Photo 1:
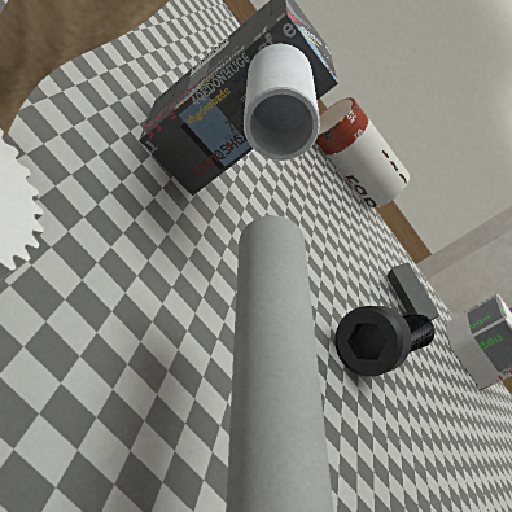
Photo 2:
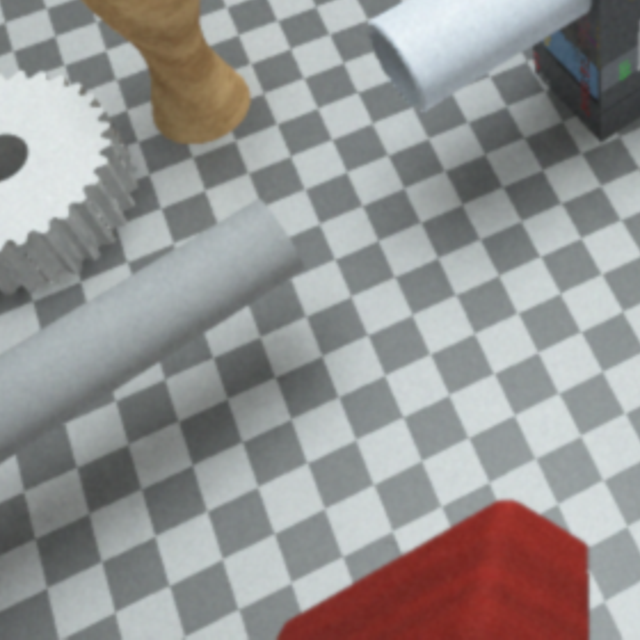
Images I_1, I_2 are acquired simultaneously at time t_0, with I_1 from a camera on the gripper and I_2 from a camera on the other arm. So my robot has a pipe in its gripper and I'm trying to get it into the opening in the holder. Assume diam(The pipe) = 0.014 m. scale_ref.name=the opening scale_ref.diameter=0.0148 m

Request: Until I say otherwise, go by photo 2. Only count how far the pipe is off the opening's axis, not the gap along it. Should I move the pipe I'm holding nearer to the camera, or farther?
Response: I should move it nearer.
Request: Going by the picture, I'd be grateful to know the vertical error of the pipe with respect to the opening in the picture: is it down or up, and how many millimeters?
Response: Down, 14.0 mm
